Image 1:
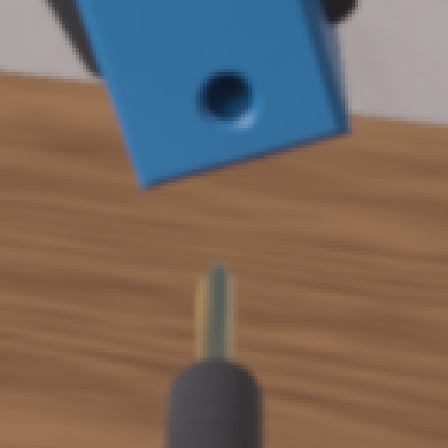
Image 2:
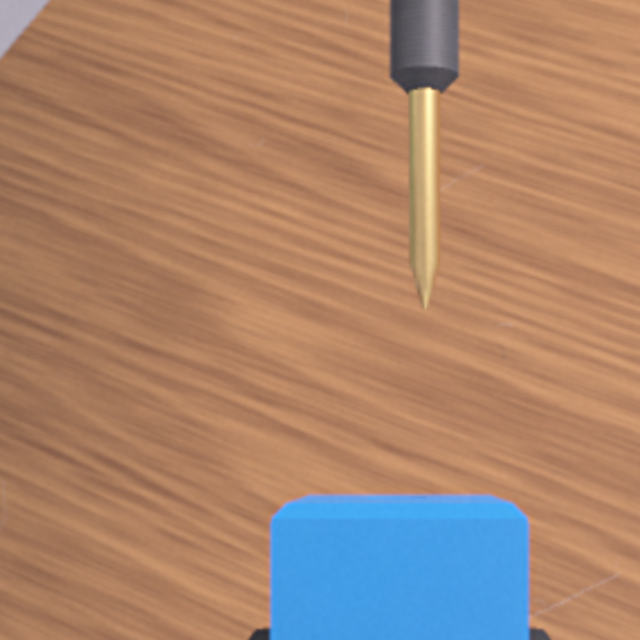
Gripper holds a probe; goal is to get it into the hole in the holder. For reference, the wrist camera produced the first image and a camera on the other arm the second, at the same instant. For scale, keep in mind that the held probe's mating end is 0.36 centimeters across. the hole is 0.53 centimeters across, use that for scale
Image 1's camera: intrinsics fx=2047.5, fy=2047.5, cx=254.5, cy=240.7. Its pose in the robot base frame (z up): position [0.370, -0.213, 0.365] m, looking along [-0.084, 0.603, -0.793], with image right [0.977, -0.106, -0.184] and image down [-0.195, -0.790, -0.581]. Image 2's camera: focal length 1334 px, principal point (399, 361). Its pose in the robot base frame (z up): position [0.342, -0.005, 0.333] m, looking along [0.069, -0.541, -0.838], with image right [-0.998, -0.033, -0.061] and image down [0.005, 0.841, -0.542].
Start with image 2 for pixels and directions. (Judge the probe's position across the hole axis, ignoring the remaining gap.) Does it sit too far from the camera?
Yes.

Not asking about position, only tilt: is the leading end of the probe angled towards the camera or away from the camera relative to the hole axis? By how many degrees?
Away, 0.1 deg

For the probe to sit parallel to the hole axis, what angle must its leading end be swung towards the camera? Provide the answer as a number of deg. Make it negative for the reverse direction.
0.1

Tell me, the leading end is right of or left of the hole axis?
Right

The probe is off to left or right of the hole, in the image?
Right
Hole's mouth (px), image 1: (228, 100)
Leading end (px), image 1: (218, 262)
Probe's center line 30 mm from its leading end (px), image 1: (215, 415)
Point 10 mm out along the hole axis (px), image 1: (228, 136)
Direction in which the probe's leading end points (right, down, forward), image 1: [-0.01, -0.42, 0.91]
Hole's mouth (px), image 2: (396, 497)
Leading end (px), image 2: (424, 309)
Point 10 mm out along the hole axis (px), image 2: (396, 404)
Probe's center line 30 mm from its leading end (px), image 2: (424, 54)
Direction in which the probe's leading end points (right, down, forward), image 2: [0.00, 1.00, -0.07]
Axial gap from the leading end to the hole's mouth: 21.4 mm
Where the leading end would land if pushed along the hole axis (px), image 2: (425, 495)
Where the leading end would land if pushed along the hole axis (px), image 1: (220, 176)

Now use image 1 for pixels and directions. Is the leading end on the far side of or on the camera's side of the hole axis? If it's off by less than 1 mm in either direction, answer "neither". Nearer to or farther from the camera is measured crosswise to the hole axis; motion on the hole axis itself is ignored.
Far side

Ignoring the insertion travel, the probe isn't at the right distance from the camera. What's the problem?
It's too far from the camera.

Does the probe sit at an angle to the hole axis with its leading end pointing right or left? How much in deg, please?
0.0 deg
